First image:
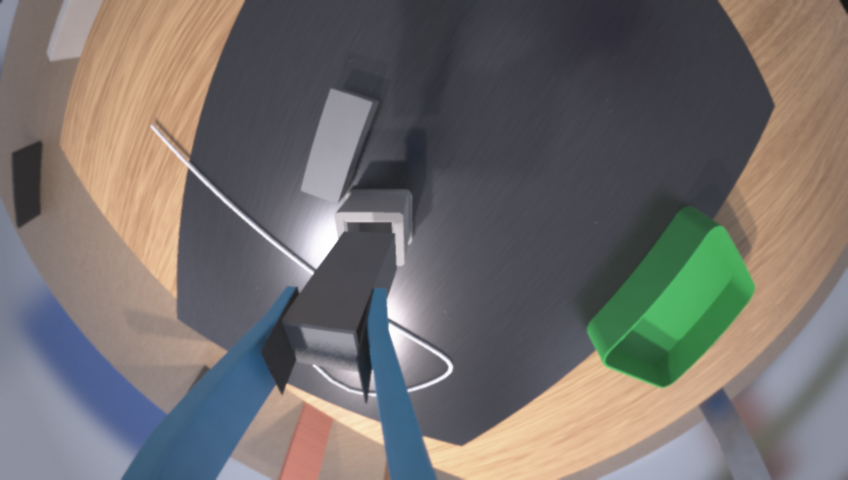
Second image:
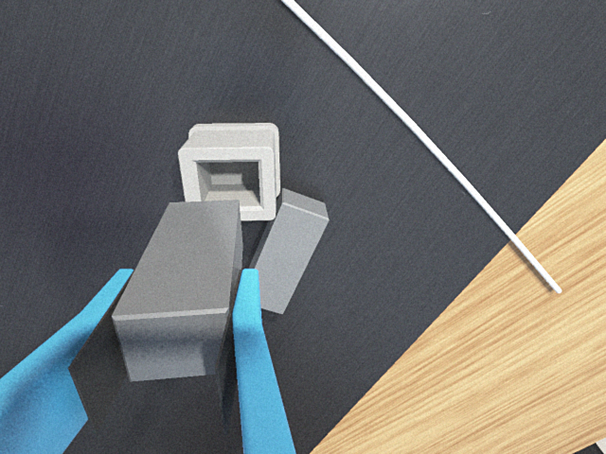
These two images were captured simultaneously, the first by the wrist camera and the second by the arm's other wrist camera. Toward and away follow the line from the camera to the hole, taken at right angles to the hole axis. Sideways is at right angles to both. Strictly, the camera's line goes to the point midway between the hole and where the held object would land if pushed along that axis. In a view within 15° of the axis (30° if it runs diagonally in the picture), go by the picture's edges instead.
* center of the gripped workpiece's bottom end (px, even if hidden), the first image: [371, 249]
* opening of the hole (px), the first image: [369, 239]
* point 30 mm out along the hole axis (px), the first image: [358, 265]
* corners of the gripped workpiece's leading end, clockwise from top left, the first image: [346, 231], [393, 233], [395, 267], [350, 264]
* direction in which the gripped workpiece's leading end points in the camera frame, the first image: [0.11, -0.50, 0.86]
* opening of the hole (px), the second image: [228, 186]
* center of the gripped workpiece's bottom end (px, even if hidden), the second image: [207, 224]
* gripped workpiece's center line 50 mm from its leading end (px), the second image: [188, 300]
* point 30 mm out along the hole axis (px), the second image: [219, 215]
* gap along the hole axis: 25 mm
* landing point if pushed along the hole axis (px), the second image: [216, 199]
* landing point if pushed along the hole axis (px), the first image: [379, 229]
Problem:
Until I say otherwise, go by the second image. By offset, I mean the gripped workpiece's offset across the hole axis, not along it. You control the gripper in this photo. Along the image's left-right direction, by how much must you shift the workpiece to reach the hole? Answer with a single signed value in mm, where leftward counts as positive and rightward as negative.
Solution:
-3 mm
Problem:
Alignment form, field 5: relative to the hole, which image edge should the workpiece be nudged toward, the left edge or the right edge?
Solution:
Right edge
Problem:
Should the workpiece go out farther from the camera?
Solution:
No
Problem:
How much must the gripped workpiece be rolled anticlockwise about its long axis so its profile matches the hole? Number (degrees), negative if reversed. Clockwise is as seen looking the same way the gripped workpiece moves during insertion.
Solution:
0
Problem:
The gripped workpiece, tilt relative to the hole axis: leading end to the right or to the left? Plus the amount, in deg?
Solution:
left, 3 degrees
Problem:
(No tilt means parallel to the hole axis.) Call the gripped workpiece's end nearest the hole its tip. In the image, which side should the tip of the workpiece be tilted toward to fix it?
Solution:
Right
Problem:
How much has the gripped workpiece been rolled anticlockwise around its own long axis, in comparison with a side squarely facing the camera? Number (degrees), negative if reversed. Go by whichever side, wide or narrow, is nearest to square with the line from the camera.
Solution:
18
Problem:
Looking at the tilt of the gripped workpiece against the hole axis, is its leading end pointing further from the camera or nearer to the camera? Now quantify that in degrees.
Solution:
further, 2 degrees
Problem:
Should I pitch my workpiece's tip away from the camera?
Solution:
No.
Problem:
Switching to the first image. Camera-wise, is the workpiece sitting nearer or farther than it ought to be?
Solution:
nearer
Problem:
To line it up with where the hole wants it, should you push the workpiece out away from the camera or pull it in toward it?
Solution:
Push out
